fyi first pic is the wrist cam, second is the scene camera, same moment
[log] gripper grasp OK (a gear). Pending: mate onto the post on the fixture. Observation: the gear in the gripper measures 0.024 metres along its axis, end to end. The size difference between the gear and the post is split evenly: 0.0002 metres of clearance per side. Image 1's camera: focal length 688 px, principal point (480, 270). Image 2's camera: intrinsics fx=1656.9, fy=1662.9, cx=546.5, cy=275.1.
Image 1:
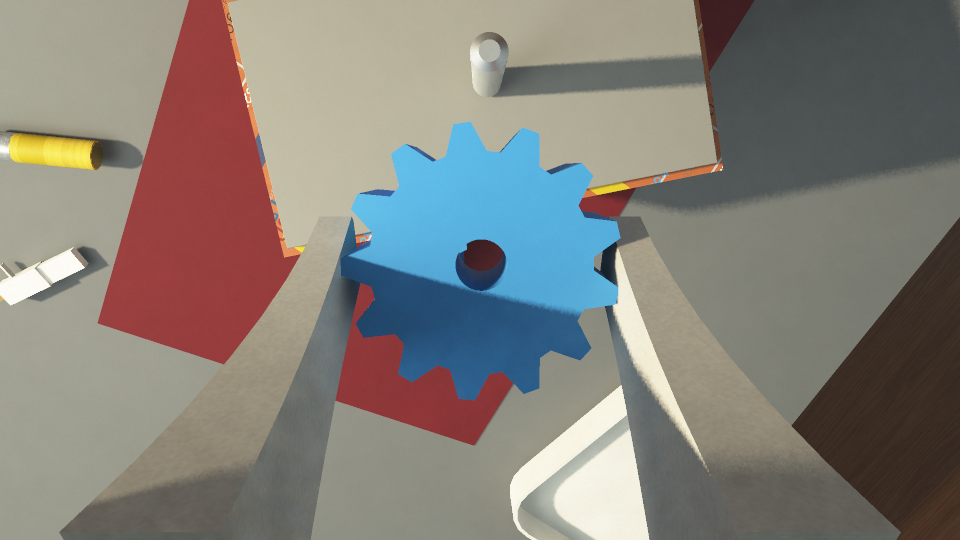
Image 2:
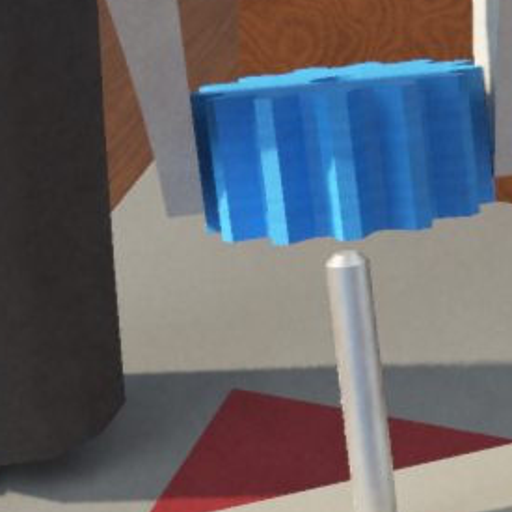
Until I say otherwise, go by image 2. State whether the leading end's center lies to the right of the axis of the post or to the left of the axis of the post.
right
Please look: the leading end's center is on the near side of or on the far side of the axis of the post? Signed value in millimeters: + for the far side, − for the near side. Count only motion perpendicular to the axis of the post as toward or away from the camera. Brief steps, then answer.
Leading end at (352, 213), post at (346, 252)
Gap along the axis ≈ 15.8 mm
Pushed straight on, it lands at (362, 299)
Its miss has a component of 47.7 px to the near side
Scale that way ≈ 1.08 px/mm
Offset = 47.7 / 1.08 = 44.2 mm
So: -44.2
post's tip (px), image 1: (489, 50)
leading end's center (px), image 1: (481, 249)
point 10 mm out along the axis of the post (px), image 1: (490, 42)
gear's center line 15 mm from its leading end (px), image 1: (481, 258)
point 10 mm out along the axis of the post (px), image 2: (340, 205)
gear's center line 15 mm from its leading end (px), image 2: (342, 129)
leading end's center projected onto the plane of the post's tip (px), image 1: (481, 241)
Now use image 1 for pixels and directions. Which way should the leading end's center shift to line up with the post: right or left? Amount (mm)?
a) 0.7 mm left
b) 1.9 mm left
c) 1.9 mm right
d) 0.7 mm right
c
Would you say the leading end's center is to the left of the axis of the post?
yes
